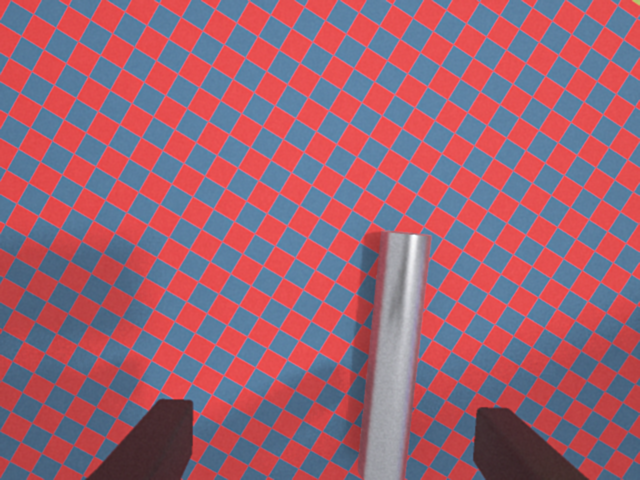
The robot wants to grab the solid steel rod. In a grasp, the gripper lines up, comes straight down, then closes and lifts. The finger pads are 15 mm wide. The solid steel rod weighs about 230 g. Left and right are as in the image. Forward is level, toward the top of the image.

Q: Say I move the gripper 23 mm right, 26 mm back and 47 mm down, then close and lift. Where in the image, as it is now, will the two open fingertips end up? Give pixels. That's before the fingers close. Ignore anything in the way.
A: [292, 429] and [486, 434]

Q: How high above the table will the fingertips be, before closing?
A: 27 mm

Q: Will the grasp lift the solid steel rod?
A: No.

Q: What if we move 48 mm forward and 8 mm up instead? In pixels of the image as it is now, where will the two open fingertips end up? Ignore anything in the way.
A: [177, 240] and [495, 253]

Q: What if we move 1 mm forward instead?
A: [192, 424] and [474, 431]

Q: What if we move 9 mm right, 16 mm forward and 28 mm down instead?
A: [244, 332] and [470, 339]
